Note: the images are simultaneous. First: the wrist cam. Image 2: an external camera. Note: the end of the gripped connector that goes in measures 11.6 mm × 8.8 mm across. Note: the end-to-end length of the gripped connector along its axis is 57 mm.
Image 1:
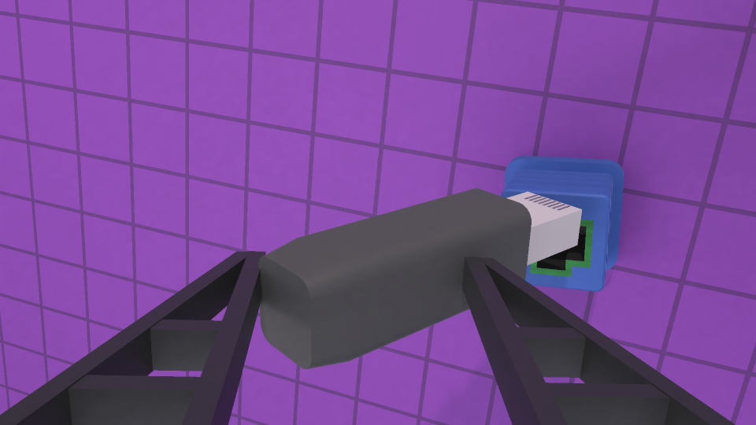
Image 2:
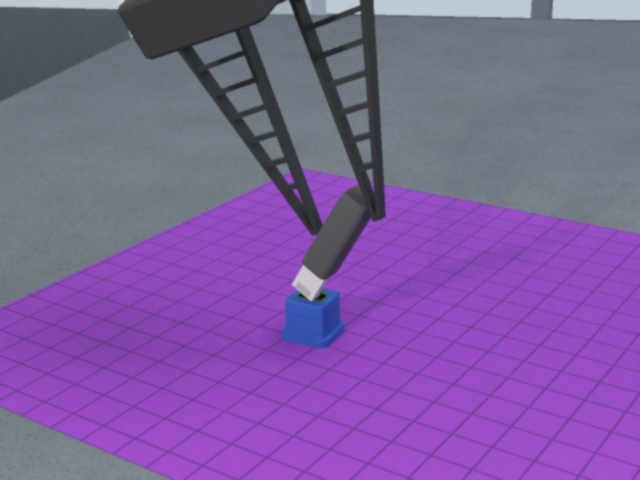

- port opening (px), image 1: (552, 241)
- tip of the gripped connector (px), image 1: (552, 217)
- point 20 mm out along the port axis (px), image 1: (538, 282)
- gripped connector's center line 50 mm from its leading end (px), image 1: (325, 297)
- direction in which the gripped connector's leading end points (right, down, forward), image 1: [0.76, -0.21, 0.61]
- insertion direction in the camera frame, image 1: [0.33, -0.30, 0.89]
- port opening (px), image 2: (312, 295)
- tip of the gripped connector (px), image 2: (305, 290)
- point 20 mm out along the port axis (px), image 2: (311, 255)
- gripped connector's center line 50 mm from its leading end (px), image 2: (354, 208)
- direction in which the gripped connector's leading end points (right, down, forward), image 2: [-0.43, 0.72, 0.55]
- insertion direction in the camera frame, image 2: [0.02, 0.93, 0.38]
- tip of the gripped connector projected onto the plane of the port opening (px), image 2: (305, 301)
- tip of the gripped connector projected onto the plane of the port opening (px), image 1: (555, 208)
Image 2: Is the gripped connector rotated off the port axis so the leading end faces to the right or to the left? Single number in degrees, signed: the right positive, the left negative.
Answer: -26
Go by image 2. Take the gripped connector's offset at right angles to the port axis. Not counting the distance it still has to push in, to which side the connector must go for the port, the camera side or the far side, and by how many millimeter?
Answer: To the far side, 5 mm.
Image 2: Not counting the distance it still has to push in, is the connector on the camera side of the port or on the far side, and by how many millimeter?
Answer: On the camera side, 5 mm.
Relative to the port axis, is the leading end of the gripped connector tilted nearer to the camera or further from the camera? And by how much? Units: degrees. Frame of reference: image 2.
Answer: further, 16°
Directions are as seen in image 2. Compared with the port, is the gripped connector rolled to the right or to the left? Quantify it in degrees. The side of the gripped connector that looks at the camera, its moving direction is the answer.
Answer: left, 4°
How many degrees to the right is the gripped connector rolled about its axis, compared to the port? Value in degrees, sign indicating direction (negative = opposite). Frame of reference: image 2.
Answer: -4
